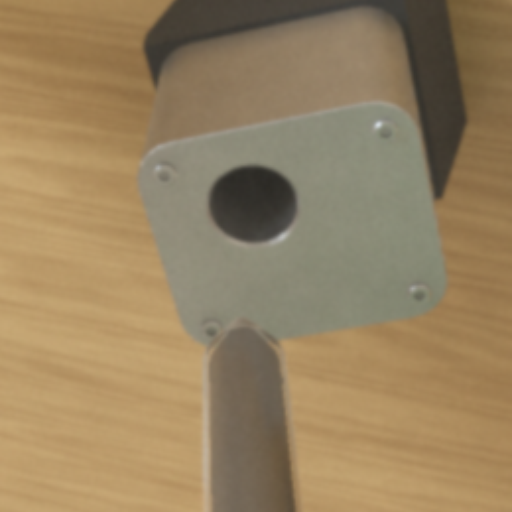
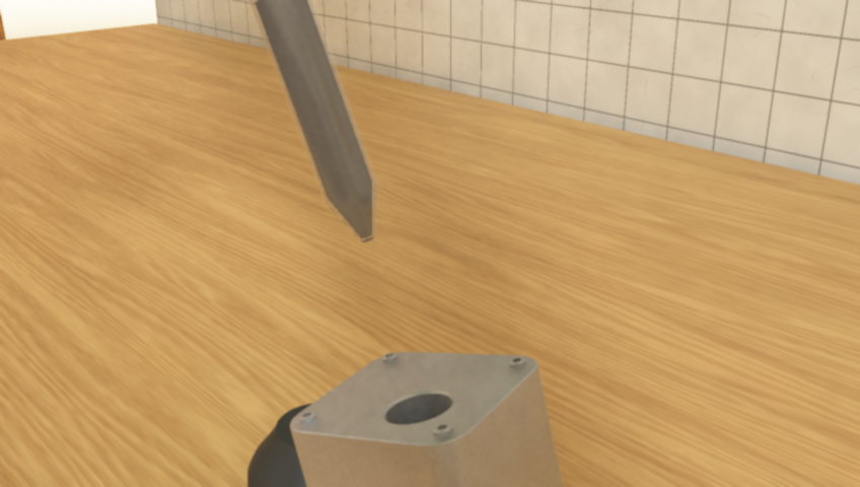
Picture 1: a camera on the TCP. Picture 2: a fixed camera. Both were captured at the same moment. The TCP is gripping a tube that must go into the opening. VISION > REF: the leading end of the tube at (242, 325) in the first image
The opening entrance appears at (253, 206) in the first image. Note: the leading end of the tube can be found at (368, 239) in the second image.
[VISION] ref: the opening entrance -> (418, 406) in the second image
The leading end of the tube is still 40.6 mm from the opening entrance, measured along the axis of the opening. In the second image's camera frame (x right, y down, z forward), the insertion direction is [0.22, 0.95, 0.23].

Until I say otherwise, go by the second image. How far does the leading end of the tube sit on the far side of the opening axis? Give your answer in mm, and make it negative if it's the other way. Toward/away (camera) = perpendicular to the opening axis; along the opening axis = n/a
-2
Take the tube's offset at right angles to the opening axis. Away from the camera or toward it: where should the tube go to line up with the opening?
Away from it
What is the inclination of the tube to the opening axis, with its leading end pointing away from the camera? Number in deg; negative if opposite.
-1
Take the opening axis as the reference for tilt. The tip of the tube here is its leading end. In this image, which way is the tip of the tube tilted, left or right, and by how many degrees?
Right, 6 degrees
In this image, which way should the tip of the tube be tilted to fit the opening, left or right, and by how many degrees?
Left, 6 degrees
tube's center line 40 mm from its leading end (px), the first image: (252, 490)
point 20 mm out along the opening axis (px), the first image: (248, 266)
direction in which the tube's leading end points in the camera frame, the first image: [0.01, -0.43, 0.90]
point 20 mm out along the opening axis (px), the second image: (397, 324)
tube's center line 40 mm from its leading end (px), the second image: (301, 58)
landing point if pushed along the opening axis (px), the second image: (410, 411)
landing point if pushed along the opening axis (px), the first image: (251, 194)
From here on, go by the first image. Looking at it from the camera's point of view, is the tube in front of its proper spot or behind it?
front
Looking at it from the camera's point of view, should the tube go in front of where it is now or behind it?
behind
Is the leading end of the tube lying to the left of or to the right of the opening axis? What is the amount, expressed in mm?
0 mm
